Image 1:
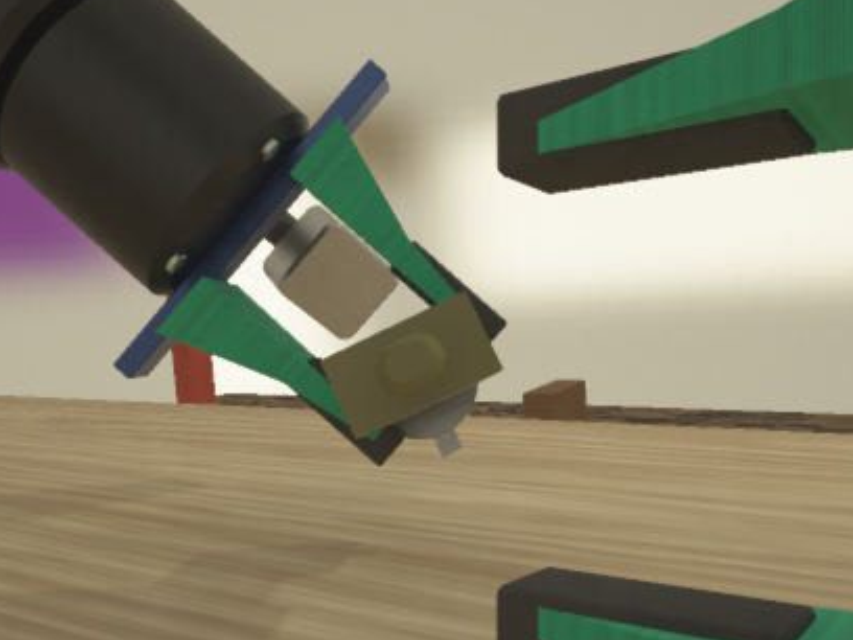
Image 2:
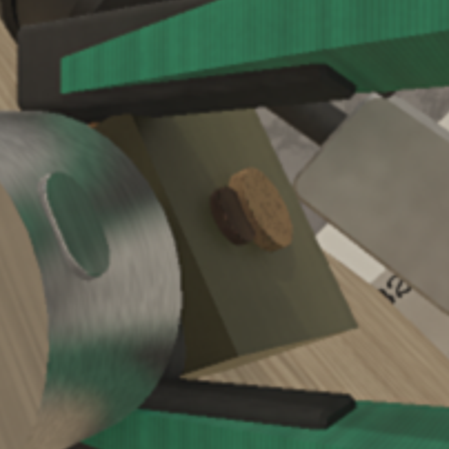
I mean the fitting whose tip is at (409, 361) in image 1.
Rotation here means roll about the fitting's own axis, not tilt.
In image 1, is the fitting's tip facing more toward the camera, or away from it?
toward

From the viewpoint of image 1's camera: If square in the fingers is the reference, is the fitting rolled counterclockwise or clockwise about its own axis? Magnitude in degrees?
clockwise, 23°

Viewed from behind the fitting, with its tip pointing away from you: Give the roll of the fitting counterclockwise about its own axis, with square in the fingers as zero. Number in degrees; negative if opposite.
23

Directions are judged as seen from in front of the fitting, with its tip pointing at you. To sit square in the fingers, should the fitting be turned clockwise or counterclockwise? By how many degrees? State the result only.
counterclockwise, 23°
